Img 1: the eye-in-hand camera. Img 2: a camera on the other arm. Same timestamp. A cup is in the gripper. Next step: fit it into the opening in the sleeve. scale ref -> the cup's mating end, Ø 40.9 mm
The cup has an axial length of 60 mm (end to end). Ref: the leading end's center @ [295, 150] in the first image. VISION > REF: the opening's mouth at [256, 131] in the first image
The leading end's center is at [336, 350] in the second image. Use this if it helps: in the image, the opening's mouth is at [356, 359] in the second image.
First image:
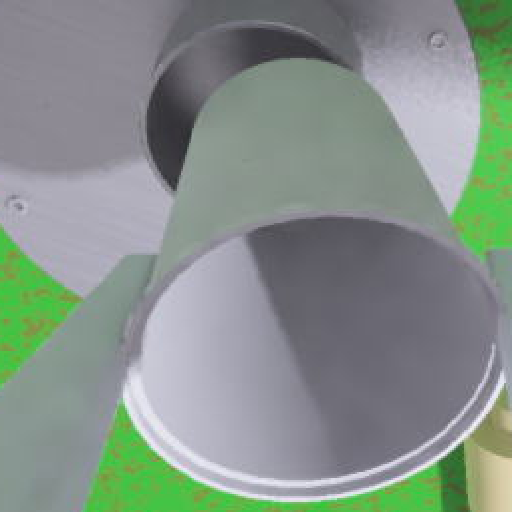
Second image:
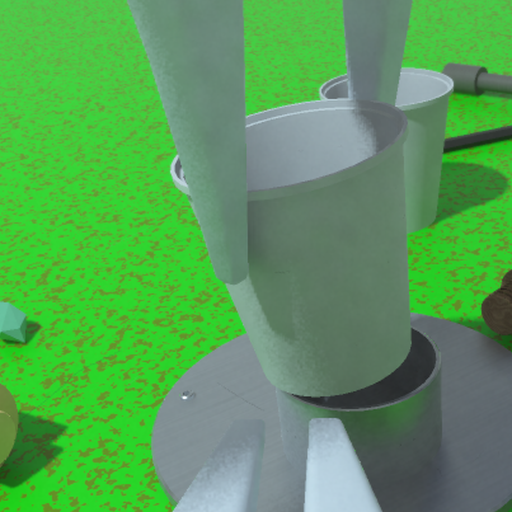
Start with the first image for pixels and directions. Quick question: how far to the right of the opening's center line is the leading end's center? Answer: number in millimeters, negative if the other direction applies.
7.9

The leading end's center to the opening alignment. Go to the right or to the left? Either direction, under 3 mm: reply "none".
left

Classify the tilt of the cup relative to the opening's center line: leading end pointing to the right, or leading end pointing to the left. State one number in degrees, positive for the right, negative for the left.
-4.4

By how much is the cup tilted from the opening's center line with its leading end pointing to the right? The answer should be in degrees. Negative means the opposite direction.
-4.4

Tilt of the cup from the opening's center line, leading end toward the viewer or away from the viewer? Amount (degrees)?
toward, 5.3°

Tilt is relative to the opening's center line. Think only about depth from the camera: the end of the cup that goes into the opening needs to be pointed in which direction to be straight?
Away from the camera

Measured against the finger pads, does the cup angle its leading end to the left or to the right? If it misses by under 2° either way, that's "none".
left
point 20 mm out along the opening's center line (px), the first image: [252, 178]
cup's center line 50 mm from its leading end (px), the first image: [315, 322]
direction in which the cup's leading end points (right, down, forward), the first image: [-0.14, -0.52, 0.84]
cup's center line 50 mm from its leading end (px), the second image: [297, 181]
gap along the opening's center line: 7.1 mm
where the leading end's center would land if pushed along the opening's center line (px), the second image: [338, 372]
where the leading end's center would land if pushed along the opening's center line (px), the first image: [295, 135]

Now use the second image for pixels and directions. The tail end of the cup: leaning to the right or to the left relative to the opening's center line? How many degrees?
left, 6.9°

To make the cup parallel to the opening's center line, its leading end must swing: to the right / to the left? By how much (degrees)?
left, 6.9°
